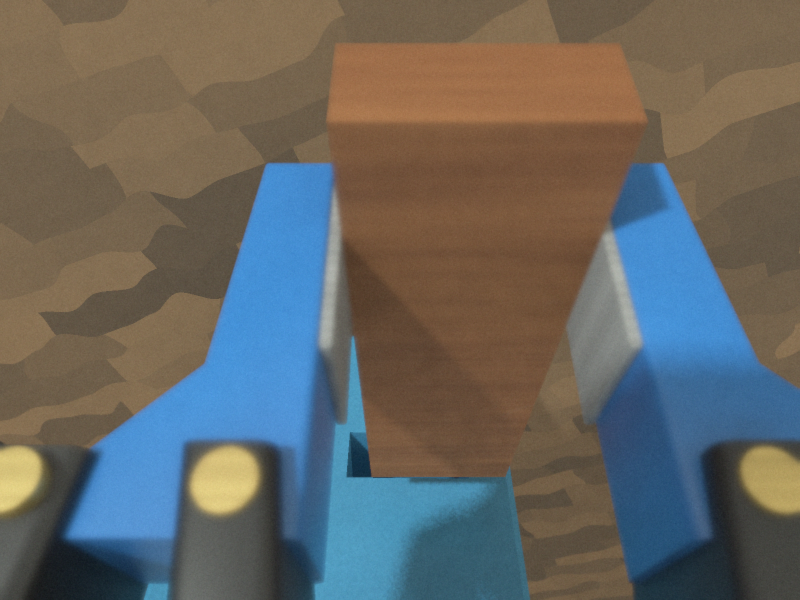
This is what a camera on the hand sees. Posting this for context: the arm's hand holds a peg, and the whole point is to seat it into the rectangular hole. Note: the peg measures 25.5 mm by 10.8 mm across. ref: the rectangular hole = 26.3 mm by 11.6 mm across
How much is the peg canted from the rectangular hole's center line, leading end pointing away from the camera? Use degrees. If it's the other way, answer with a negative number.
14
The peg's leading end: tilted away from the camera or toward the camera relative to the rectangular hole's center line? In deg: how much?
14 deg away
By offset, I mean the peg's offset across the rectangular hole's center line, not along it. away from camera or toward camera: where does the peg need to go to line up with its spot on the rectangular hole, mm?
away from camera, 8.1 mm
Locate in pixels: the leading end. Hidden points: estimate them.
(437, 449)
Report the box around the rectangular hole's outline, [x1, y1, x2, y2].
[346, 432, 468, 478]
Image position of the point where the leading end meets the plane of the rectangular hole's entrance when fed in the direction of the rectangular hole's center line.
(434, 489)
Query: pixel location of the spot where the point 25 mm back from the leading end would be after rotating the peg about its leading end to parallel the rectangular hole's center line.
(445, 362)
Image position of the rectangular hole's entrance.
(407, 454)
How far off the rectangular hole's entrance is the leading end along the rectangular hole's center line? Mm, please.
14.5 mm
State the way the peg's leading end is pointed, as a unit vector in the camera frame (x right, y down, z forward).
[0.00, 0.59, 0.81]
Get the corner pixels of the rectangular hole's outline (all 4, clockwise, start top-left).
(349, 432), (464, 433), (468, 478), (346, 477)
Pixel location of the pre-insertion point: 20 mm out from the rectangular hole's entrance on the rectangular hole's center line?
(409, 396)
